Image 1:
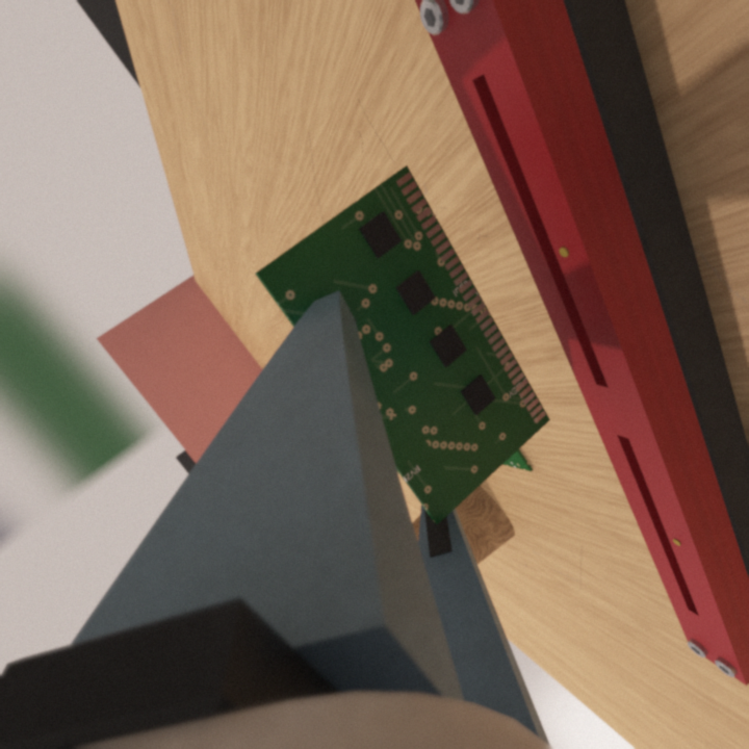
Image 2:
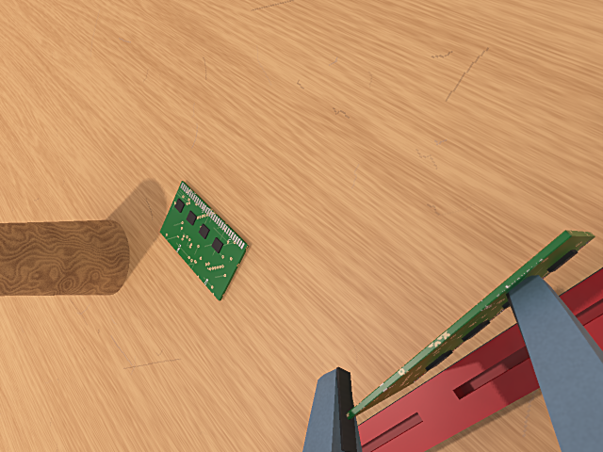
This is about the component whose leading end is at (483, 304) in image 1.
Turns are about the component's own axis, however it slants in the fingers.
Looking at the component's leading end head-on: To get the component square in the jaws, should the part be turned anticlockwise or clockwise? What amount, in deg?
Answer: 13° anticlockwise

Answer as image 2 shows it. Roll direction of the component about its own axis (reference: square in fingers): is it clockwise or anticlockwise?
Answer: anticlockwise

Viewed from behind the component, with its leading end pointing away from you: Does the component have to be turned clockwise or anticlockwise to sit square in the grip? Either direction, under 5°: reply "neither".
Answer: clockwise

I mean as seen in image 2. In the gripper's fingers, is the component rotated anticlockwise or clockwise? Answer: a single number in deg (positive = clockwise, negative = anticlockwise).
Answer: -13
